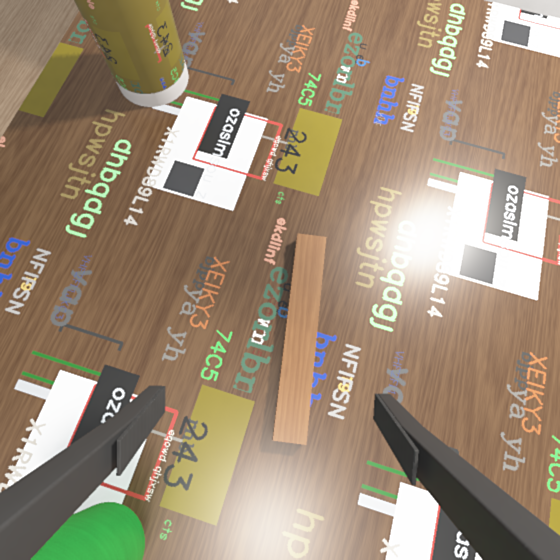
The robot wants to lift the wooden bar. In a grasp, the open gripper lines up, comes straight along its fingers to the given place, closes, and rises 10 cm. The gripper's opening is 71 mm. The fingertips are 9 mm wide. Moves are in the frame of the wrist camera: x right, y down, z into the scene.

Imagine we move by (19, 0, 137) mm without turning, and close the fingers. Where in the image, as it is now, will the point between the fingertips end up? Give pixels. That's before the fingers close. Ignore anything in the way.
(301, 337)

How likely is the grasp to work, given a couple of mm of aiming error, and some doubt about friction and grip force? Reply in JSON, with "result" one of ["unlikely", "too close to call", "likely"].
{"result": "likely"}
